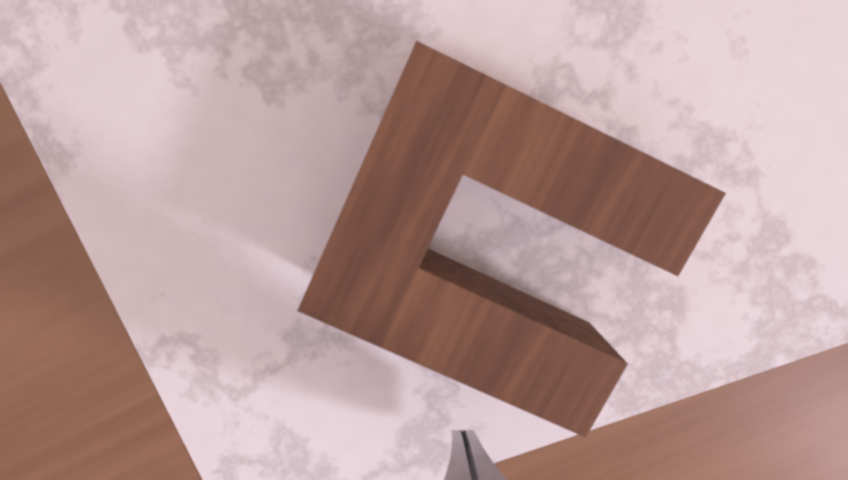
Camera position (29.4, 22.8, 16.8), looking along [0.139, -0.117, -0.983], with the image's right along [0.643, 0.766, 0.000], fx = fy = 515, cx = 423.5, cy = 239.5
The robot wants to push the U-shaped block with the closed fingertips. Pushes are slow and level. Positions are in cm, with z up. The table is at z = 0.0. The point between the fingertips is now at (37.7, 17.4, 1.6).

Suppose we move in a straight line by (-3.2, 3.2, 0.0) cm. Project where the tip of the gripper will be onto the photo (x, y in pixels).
(476, 318)

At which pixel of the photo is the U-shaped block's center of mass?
(485, 235)

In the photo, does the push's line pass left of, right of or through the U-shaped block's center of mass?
Through it

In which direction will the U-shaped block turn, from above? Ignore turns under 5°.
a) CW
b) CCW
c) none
c
